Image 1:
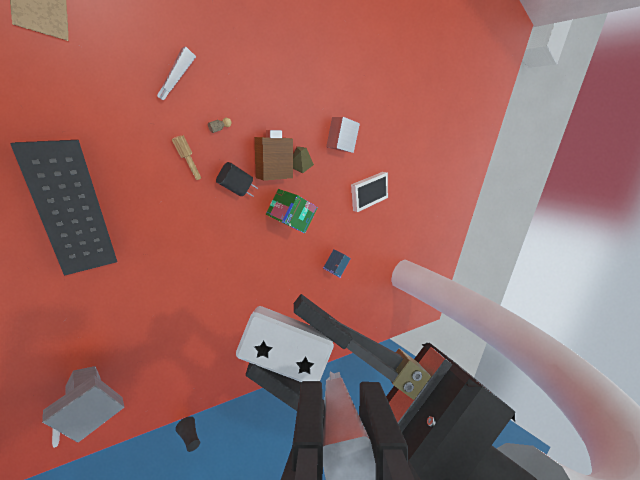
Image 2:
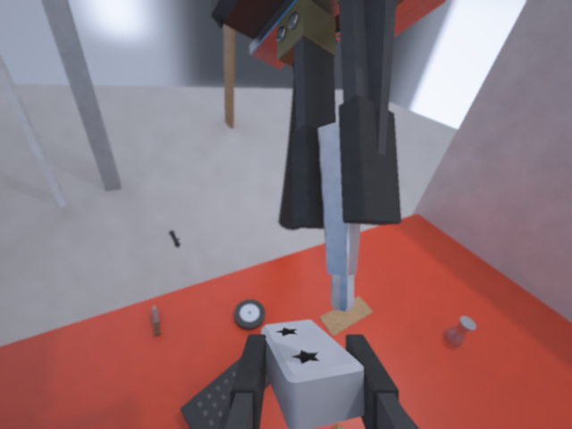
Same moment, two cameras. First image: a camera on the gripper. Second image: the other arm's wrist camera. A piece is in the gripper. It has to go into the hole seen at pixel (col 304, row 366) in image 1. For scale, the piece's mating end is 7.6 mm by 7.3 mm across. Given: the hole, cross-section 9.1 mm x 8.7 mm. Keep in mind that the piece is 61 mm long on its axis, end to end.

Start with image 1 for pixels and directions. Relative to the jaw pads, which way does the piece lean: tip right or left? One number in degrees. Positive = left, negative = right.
1

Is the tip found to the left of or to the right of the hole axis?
right

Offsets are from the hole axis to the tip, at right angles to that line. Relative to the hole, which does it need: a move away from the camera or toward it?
away

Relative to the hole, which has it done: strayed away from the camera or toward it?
toward

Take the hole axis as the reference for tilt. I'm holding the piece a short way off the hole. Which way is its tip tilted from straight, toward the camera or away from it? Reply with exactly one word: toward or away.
away

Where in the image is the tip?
(333, 377)

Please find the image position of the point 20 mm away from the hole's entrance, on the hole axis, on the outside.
(304, 385)

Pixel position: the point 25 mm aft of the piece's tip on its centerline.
(338, 402)

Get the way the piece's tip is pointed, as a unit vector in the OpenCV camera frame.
[-0.02, 0.07, 1.00]

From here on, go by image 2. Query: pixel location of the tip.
(341, 309)

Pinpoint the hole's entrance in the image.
(306, 356)

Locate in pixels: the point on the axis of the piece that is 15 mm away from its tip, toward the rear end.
(341, 262)

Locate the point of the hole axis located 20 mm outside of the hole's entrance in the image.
(305, 298)

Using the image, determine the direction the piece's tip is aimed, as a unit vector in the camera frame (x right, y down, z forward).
[-0.04, 0.99, -0.13]

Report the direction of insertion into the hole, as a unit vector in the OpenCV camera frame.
[0.02, 1.00, -0.07]

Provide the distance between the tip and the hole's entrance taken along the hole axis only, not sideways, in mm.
19

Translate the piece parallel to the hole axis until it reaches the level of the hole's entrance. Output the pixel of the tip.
(343, 370)

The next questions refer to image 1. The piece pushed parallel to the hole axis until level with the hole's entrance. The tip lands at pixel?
(330, 360)

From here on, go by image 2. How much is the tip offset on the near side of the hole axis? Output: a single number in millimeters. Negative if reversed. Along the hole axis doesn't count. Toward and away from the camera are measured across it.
8

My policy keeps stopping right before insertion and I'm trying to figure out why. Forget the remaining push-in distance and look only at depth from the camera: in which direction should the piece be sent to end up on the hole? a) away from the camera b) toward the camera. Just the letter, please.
a
